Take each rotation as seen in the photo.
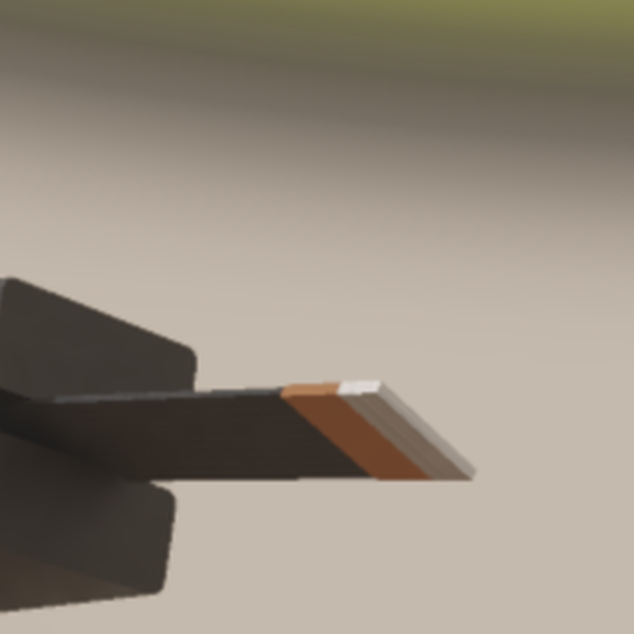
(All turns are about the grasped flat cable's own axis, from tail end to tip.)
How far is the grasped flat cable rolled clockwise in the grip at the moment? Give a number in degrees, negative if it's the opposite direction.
+17.4
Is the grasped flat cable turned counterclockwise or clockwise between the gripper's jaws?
clockwise
